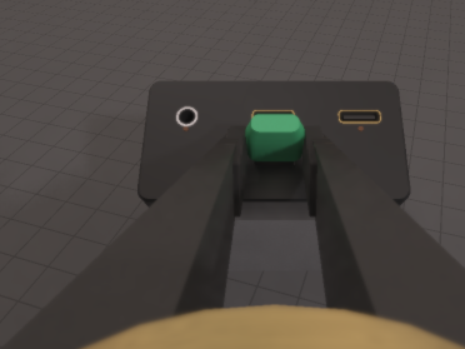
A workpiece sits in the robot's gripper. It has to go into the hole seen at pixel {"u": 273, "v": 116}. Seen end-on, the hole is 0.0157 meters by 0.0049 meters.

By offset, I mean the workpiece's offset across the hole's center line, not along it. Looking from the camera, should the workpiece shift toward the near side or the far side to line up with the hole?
Far side

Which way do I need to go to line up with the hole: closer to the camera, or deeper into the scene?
Deeper into the scene.

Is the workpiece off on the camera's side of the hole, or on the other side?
the camera's side

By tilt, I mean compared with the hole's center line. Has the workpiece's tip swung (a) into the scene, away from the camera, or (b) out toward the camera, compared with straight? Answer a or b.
b
